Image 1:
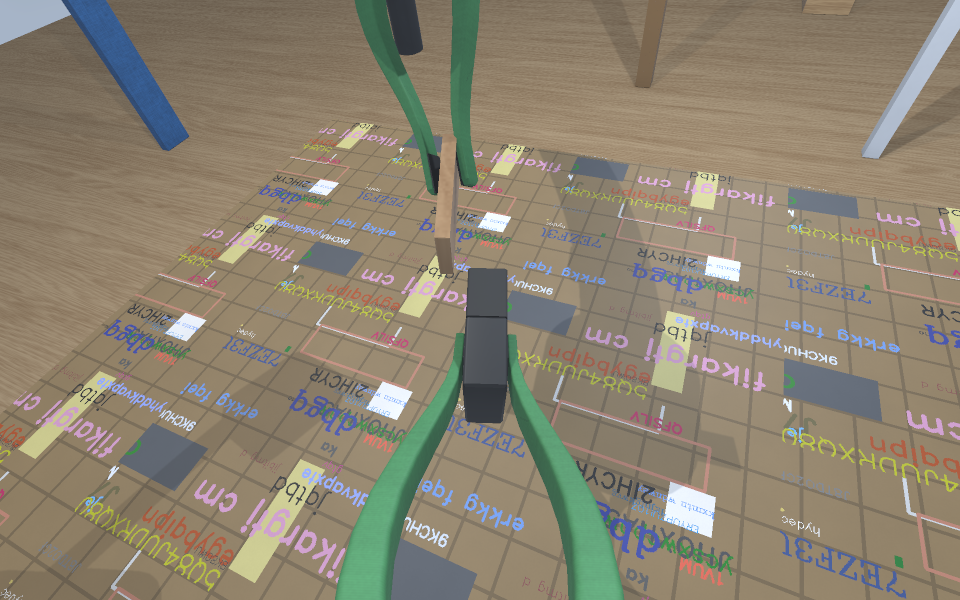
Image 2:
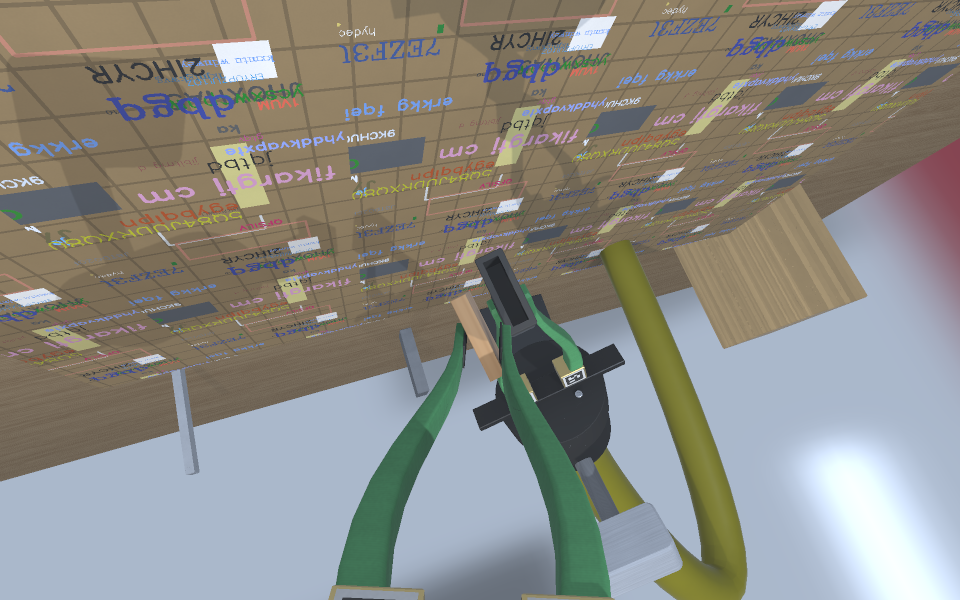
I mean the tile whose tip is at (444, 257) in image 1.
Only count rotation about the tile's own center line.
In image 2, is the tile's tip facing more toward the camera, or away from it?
Away
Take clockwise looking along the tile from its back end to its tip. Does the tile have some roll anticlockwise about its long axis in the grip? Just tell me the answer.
Yes
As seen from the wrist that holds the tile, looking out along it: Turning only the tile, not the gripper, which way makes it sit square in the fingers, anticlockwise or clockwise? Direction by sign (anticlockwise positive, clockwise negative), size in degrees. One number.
-28.7
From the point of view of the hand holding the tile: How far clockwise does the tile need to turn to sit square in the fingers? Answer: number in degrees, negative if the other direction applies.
28.7
